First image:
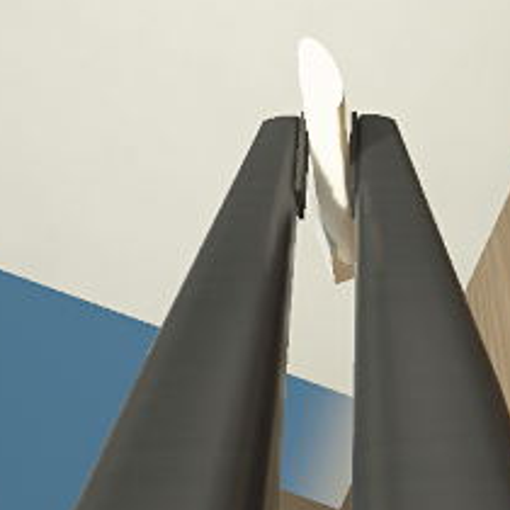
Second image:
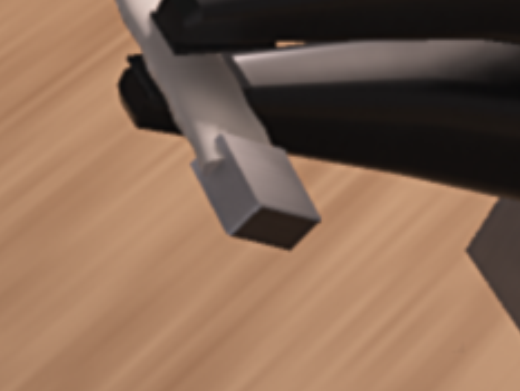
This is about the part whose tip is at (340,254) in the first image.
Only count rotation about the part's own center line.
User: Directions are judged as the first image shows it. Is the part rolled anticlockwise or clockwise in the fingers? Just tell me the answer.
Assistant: anticlockwise
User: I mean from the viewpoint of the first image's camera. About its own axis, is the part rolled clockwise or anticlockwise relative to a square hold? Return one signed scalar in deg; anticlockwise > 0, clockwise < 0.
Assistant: +19
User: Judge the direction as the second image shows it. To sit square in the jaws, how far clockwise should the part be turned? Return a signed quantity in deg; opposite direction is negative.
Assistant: -19
